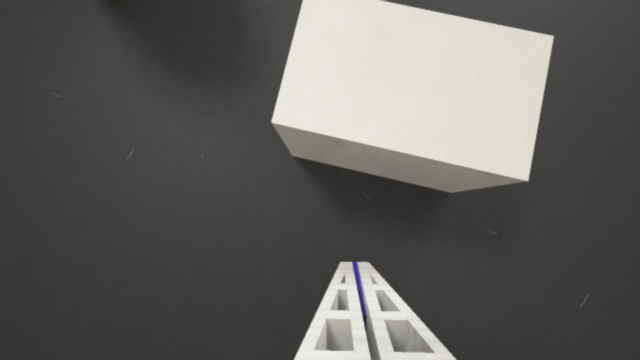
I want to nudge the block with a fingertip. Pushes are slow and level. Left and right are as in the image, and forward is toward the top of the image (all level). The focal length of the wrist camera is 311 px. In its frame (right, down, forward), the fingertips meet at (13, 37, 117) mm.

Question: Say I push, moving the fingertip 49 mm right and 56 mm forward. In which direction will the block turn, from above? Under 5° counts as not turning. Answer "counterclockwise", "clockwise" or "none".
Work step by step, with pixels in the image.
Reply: The push goes from (354, 277) to (477, 129).
In the image, it goes mostly up.
The center of mass is at (393, 109).
The push's line passes right of the center of mass.
Pushing up, right of the center of mass, turns it counterclockwise.
Answer: counterclockwise
